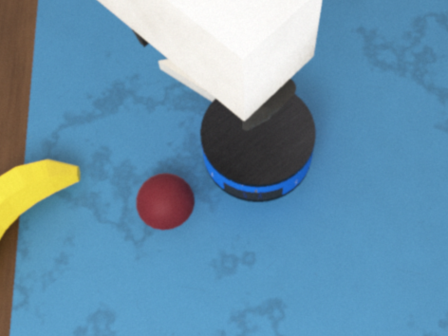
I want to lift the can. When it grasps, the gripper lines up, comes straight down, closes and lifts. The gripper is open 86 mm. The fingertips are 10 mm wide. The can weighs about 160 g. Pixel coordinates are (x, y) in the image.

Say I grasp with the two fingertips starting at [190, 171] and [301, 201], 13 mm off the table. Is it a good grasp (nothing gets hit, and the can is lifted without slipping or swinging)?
No.
